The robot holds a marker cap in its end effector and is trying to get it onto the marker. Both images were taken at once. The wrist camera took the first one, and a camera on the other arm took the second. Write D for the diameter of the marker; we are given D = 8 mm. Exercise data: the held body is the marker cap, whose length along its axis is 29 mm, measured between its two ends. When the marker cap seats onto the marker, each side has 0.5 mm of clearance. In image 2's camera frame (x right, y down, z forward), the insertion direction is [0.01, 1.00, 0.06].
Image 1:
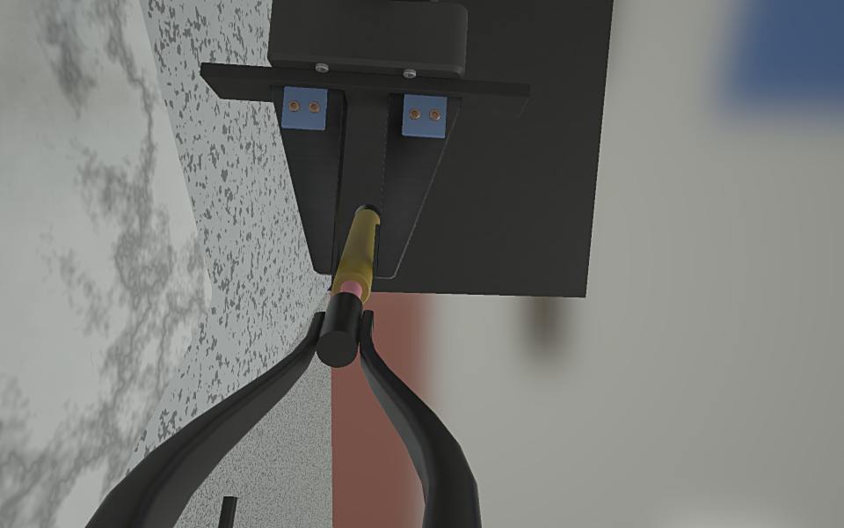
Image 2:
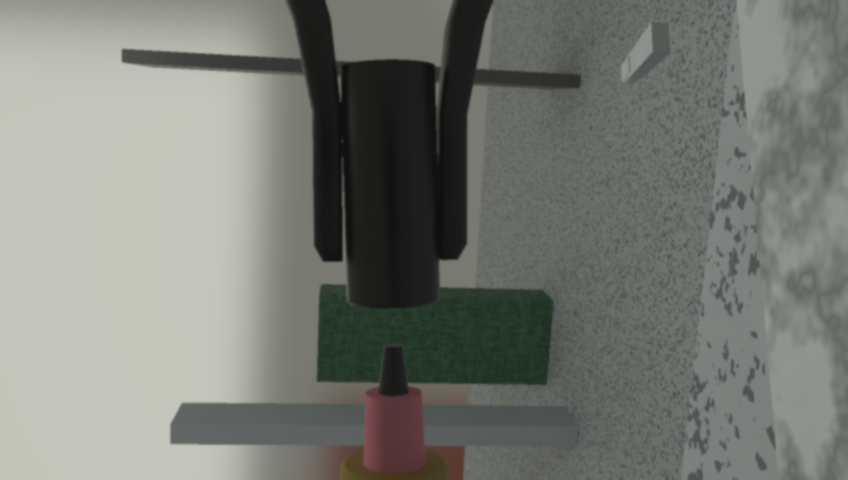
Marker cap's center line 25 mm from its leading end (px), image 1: (338, 343)
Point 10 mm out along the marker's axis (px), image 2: (392, 267)

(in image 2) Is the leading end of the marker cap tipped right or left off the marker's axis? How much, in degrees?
Right, 1 degree

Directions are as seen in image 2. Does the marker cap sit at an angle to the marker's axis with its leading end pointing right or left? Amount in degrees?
Right, 1 degree
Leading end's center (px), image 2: (393, 301)
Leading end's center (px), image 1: (345, 307)
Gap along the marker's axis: 6.0 mm

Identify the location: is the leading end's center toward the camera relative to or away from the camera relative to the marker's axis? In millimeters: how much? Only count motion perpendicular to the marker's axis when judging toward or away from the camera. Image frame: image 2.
Toward, 2.4 mm

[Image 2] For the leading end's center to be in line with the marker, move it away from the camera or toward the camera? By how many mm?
Away, 2.4 mm
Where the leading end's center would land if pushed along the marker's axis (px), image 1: (347, 300)
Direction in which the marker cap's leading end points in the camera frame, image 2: [0.02, 1.00, 0.07]
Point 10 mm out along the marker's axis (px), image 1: (344, 319)
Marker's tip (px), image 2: (393, 345)
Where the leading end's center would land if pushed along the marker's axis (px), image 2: (394, 349)
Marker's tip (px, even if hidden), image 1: (347, 307)
